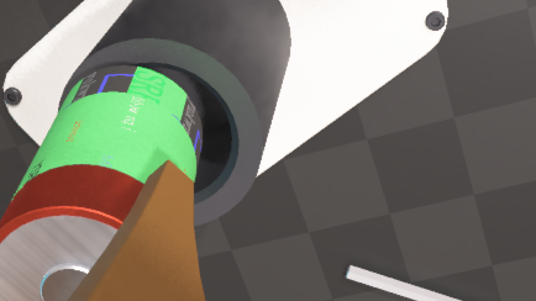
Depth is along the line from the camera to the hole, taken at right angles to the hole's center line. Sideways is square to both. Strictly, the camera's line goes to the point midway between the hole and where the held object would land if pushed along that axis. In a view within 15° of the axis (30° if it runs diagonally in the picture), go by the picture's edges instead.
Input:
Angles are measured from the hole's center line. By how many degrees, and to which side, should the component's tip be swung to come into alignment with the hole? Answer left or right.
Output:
5 degrees, right
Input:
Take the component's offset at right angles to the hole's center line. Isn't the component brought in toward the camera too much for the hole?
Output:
Yes
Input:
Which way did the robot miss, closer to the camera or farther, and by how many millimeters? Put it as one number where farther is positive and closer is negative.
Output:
-1.3 mm
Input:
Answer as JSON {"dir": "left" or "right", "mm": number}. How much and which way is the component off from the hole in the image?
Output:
{"dir": "left", "mm": 5.0}
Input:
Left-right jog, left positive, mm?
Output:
-5.0 mm
